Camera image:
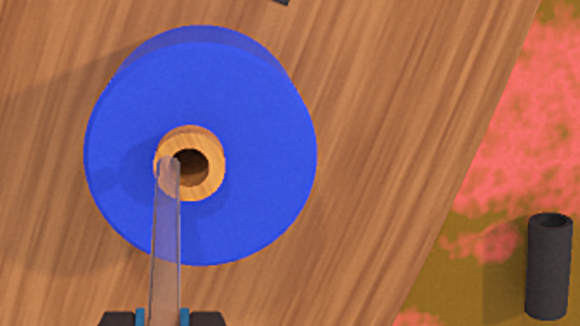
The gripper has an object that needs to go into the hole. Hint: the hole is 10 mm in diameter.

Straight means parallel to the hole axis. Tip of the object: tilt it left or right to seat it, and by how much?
Right by 3°
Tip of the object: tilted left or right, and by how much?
Left by 3°
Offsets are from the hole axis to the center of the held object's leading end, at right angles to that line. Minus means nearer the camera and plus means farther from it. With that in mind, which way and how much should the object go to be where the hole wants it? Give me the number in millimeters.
+1.4 mm
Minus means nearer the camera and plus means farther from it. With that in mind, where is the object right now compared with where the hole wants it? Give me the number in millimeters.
-1.4 mm
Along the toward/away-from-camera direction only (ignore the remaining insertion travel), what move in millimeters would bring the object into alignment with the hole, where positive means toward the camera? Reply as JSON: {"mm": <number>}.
{"mm": -1.4}
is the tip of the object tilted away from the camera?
no
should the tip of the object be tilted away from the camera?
yes
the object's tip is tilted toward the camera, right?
yes
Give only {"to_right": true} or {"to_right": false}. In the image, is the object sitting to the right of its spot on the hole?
{"to_right": false}
